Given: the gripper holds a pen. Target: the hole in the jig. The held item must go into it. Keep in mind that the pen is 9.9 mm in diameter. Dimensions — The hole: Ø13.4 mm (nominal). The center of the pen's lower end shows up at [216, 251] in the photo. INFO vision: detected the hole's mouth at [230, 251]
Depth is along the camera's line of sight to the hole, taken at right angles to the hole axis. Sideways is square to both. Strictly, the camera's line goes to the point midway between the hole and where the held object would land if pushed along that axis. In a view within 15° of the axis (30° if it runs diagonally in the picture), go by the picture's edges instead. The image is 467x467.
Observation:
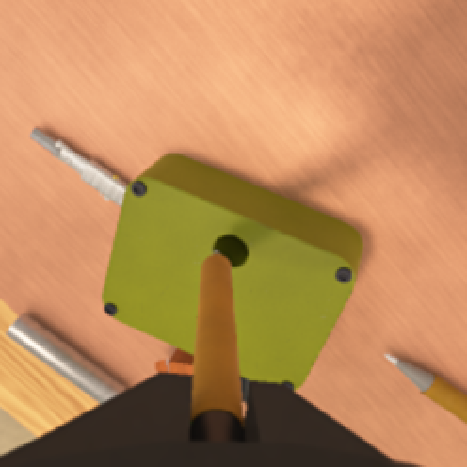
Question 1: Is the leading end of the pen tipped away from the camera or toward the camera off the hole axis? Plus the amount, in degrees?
18.8° away

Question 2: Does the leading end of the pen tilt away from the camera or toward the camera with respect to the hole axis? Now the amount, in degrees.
18.8° away

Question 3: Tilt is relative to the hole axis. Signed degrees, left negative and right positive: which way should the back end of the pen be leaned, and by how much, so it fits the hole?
-8.7°

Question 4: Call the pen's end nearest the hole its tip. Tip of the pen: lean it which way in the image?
Right
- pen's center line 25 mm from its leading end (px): [216, 272]
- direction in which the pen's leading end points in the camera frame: [0.00, -0.34, 0.94]
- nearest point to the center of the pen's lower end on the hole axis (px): [227, 256]
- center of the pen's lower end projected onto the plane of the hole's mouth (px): [219, 247]
